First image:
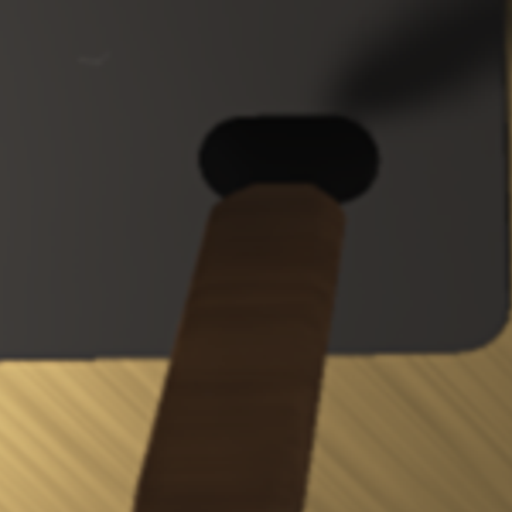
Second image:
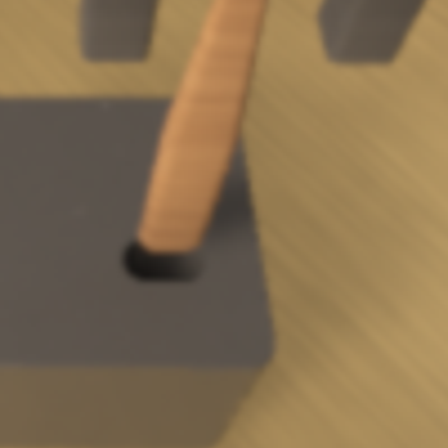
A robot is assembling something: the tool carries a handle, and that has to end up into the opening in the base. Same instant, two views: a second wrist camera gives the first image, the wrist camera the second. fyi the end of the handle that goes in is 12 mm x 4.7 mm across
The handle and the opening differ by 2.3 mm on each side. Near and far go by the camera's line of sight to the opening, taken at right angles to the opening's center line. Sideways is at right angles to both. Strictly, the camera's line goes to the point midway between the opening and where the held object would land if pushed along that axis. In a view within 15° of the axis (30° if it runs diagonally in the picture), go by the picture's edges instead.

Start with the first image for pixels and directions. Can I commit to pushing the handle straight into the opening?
Yes. It's lined up and straight, so slide it straight in.

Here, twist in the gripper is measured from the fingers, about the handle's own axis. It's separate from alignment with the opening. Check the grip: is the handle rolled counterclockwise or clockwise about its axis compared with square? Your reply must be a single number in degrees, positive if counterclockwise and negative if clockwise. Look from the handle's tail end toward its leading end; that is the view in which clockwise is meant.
0
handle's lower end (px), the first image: (281, 198)
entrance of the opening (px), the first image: (289, 160)
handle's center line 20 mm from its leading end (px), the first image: (256, 318)
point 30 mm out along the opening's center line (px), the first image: (253, 337)
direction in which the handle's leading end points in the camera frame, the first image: [0.00, -0.38, 0.93]
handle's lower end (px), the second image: (168, 244)
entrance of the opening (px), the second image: (163, 260)
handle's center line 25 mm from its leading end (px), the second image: (186, 184)
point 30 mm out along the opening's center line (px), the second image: (184, 190)
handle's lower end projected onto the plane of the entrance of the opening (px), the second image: (163, 260)
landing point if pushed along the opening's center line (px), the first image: (289, 160)
